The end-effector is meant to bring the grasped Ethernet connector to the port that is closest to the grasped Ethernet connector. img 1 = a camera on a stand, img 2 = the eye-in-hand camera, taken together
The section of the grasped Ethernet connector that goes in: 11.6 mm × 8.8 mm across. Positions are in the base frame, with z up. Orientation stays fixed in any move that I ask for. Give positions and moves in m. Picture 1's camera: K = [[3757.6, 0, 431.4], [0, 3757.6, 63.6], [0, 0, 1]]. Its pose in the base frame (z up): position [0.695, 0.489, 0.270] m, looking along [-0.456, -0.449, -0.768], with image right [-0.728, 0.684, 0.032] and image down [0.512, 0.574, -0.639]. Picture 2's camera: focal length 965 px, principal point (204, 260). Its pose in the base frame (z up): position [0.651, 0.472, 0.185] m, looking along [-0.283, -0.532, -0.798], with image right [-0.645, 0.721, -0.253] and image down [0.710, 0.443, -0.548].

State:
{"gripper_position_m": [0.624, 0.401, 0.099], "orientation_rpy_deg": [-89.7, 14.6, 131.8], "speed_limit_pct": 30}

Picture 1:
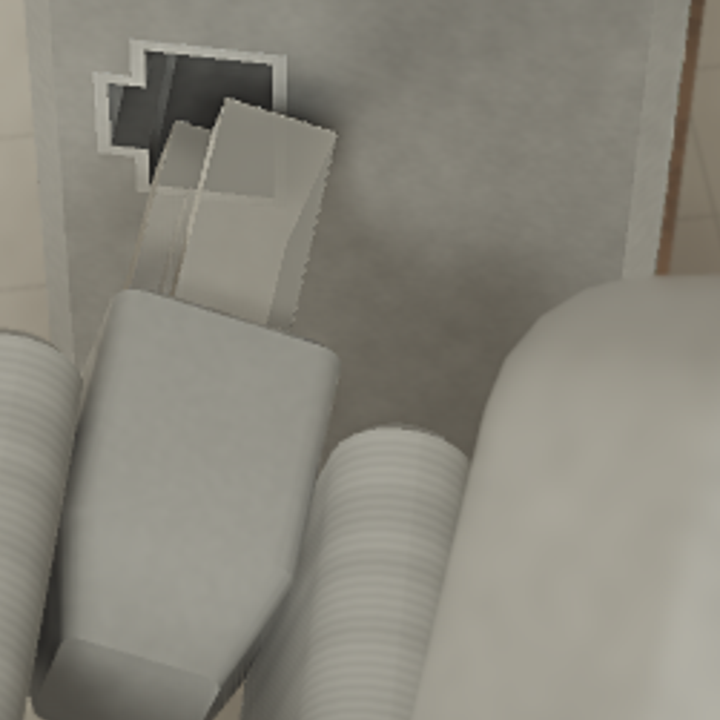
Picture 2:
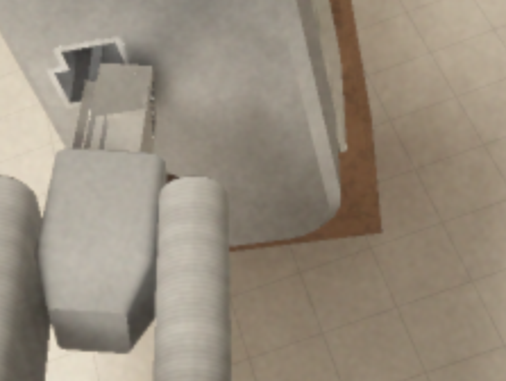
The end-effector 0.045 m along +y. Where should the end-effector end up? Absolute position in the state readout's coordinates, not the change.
[0.624, 0.446, 0.099]

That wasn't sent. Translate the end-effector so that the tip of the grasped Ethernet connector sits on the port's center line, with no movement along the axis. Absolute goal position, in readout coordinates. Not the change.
[0.626, 0.399, 0.101]

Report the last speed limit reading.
30%
